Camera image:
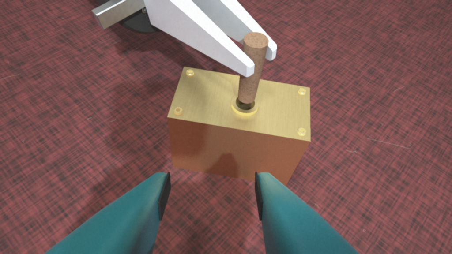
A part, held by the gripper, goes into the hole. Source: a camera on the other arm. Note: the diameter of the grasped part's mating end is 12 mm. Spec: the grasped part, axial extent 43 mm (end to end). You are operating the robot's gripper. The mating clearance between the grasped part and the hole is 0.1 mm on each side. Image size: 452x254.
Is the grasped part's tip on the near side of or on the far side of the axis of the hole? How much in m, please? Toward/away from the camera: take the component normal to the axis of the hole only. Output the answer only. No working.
0.0001 m to the far side

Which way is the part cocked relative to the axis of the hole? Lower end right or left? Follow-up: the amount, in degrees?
1° right

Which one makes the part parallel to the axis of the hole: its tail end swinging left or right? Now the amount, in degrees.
1° right
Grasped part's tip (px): (246, 96)
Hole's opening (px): (245, 102)
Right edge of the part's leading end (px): (255, 98)
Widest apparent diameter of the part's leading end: 17 px
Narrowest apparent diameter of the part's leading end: 13 px
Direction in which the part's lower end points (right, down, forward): [-0.06, 0.59, 0.81]
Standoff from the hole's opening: 0.0052 m
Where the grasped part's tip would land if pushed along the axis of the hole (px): (245, 102)
